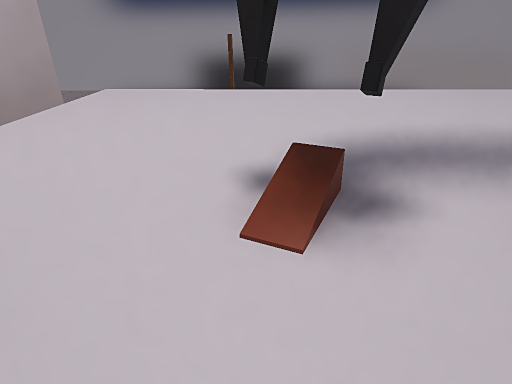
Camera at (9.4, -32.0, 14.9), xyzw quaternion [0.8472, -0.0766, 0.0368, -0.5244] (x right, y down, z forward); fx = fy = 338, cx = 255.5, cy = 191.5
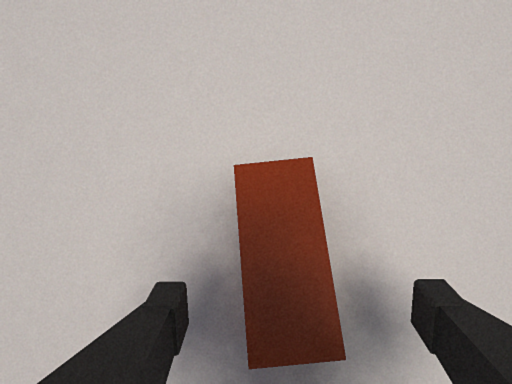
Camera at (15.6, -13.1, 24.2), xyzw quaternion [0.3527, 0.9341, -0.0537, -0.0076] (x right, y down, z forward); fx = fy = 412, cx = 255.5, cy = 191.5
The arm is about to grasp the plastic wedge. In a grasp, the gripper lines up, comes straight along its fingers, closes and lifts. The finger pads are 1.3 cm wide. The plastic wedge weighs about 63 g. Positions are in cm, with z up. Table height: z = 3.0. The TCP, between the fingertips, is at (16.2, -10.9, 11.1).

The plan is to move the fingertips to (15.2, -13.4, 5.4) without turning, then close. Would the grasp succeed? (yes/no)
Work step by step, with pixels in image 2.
Open fingertips: (192, 226) and (344, 224)
Their height above the table: 2.4 cm
Way in: clear.
Between the pads: nothing. They close 0.6 cm short of it.
Answer: no

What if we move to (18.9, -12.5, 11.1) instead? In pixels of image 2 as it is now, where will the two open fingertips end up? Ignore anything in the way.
(88, 323) and (310, 321)

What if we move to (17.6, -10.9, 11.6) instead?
(148, 338) and (381, 336)
